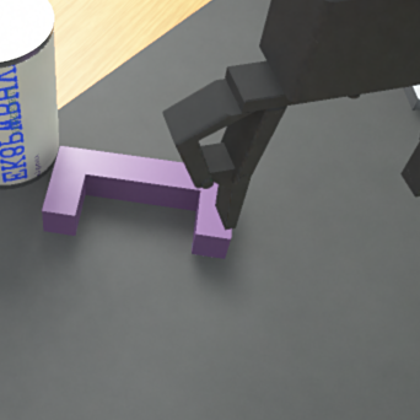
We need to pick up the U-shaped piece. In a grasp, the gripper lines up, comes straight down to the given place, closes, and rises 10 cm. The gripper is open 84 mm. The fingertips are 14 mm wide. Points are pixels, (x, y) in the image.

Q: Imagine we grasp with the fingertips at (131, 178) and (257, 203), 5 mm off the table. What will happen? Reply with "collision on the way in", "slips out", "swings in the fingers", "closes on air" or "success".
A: collision on the way in
